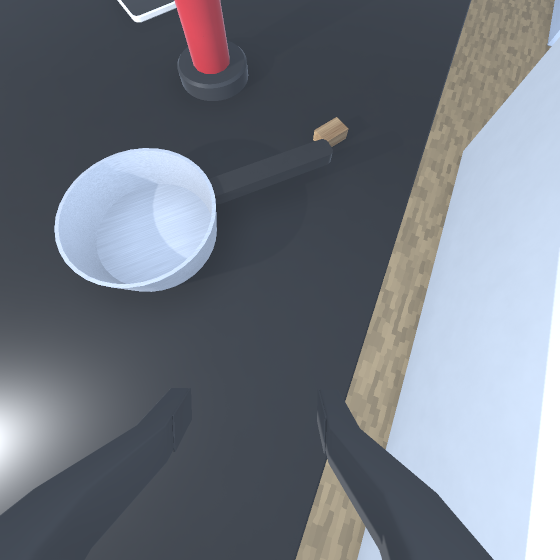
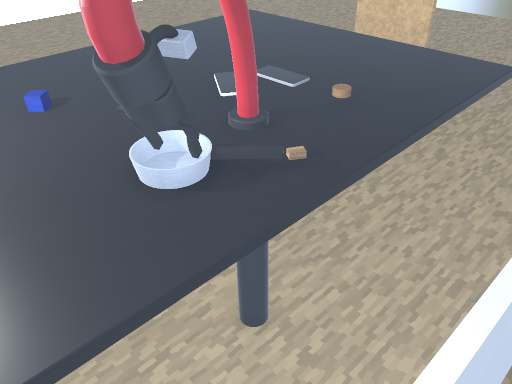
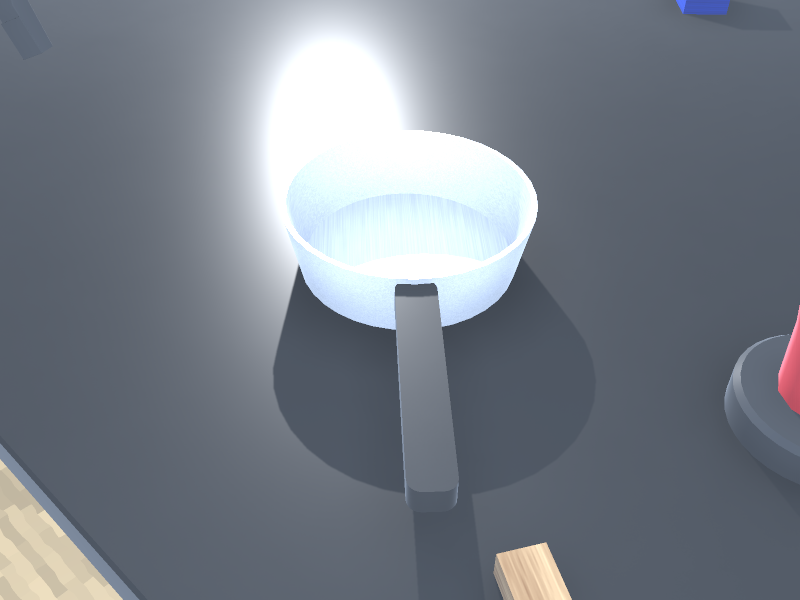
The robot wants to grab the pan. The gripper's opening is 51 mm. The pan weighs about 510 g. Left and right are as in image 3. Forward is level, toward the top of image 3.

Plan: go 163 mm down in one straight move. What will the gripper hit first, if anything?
The table
